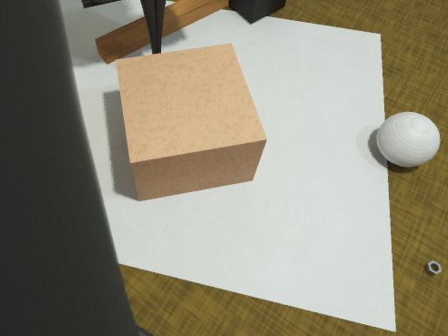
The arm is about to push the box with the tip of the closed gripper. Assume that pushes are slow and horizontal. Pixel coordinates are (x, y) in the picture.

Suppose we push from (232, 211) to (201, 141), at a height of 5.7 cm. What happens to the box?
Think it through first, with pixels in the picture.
In the picture, it goes mostly up.
The center of mass is at (185, 121). Projected to the push's height, it's at (185, 109).
The push's line passes through the center of mass.
Pushing up, through the center of mass, slides it with almost no turn.
Answer: It slides along with almost no turn.
